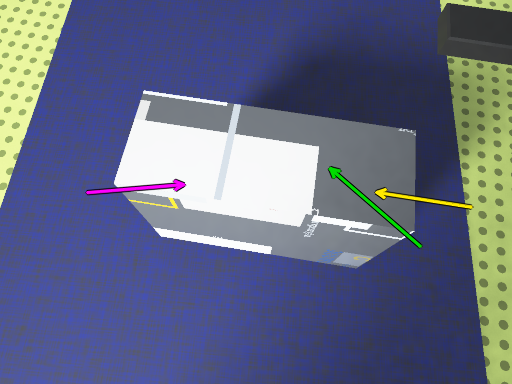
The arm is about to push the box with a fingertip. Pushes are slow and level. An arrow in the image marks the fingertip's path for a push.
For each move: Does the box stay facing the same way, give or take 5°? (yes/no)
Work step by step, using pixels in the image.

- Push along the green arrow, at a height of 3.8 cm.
Center of mass: (265, 192)
Path: (420, 246) to (330, 168)
Looking along the push, its line passes 3.6 cm right of the center of mass.
Pushing on the right turns it counterclockwise.
Answer: no
